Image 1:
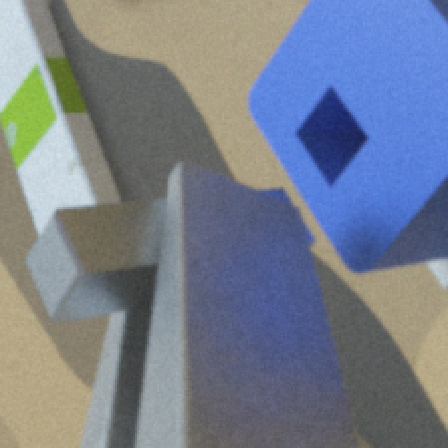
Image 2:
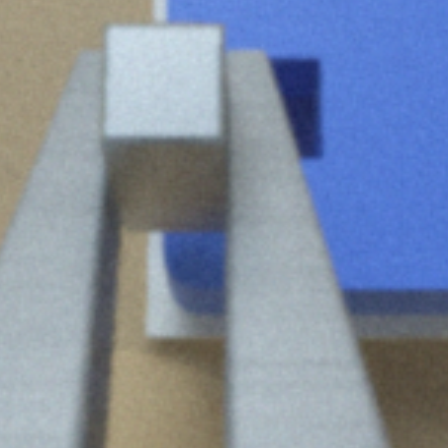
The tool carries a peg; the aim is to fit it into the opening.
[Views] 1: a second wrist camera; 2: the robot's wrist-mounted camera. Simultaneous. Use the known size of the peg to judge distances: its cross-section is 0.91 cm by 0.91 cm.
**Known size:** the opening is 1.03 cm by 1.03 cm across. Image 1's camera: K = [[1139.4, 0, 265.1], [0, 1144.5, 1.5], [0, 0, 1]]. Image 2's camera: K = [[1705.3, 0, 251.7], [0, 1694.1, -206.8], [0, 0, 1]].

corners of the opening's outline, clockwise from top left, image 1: x=331, y=84, x=369, y=138, x=330, y=188, x=295, y=133
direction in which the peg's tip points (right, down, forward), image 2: [-0.01, 0.42, 0.91]
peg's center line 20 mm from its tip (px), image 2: x=170, y=133
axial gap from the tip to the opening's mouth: 9.0 mm
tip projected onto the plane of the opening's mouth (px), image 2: x=179, y=202
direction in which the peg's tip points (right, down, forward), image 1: [0.74, 0.04, 0.67]
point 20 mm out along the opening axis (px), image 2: x=274, y=52
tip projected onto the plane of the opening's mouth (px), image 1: x=332, y=229
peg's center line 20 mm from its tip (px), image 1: x=167, y=250
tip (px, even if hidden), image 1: x=286, y=235
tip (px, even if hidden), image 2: x=176, y=183
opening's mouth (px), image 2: x=269, y=107
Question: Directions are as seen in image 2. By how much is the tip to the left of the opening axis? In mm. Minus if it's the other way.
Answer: 8.8
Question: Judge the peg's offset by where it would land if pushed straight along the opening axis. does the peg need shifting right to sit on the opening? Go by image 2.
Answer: yes
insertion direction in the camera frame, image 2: [-0.01, 0.42, 0.91]
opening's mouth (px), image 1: x=330, y=136
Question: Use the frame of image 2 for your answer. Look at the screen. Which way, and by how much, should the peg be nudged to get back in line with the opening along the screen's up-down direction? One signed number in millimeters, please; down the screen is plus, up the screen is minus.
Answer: -9.4 mm
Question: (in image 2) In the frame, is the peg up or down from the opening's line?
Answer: It's down from the line in the frame.
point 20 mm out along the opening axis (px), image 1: x=222, y=141
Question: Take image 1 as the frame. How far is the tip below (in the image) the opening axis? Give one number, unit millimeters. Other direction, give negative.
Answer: 12.8
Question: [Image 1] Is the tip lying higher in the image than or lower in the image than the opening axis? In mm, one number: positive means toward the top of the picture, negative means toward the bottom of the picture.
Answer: -12.8
